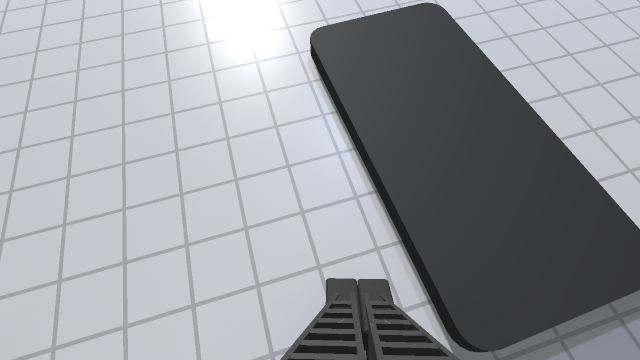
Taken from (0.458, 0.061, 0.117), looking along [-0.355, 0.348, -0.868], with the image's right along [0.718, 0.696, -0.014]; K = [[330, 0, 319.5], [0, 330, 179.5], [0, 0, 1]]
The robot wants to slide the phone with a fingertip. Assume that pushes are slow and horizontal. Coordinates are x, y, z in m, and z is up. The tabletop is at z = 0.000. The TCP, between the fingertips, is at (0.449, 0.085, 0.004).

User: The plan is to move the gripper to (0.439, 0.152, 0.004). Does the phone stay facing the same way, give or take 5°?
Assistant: No

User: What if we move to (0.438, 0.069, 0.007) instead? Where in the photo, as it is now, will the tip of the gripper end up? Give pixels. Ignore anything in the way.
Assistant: (299, 296)
